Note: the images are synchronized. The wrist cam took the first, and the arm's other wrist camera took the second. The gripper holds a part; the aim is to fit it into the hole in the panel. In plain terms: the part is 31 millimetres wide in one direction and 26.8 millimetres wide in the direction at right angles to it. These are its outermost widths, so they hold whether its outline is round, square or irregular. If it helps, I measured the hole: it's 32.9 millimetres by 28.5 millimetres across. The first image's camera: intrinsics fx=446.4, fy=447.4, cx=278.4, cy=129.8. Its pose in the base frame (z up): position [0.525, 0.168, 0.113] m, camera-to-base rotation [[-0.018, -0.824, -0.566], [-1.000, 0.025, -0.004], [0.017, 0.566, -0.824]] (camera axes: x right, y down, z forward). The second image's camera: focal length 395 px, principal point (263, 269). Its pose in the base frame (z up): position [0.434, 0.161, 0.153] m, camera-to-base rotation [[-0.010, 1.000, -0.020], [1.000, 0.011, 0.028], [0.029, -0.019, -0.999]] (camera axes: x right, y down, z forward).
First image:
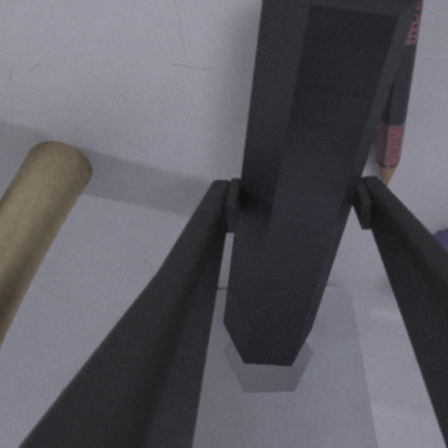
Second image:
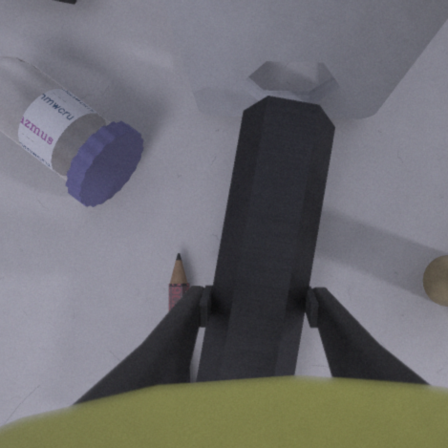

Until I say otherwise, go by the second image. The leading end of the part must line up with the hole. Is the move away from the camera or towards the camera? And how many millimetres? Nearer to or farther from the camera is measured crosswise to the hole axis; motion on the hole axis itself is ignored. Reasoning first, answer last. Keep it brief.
The second image: tip at (289, 118), hole at (290, 86)
The first image: tip at (267, 325), hole at (269, 349)
Let g be the gap along the axis, d the offset away from the second image's camera, and s the offset to the right in the second image
s ≈ -0.1 mm
In the second image it looks 9.8 mm out along the axis: 0.9 g + 0.44 d = 9.8
In the first image it looks 7.4 mm out along the axis: 0.49 g + 0.87 d - 0.03 s = 7.4
Solving: g = 9.3 mm, d = 3.3 mm
Final answer: 3.3 mm towards

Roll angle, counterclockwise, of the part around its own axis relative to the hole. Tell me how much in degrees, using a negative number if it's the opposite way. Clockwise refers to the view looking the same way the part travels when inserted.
0

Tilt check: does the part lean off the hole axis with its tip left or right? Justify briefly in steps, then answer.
Tip at (289, 118)
50 mm back along its center line: (264, 268)
If it were straight, that would be at (288, 270)
The difference has a component of 23.8 px left
At about 3.07 px/mm, that's 23.8 / 3.07 = 7.8 mm
Its rear end leans asin(7.8 / 50) = 9° that way, so its tip points right
Final answer: Right

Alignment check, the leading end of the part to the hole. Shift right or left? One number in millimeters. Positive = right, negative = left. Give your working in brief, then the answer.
Tip at (289, 118), hole at (290, 86)
Gap along the axis ≈ 9.4 mm
Pushed straight in, it lands at (289, 90)
Its miss has a component of 0.3 px left
Scale that way ≈ 3.07 px/mm
Offset = 0.3 / 3.07 = 0.1 mm
Final answer: 0.1

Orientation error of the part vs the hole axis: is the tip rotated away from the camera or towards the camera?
Away

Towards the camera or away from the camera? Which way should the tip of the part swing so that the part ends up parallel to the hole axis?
Towards
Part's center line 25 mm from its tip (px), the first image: (278, 281)
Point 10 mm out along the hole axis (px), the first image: (268, 333)
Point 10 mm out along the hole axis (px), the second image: (289, 116)
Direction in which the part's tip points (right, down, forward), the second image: [0.17, -0.99, 0.04]
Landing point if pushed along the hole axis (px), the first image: (268, 341)
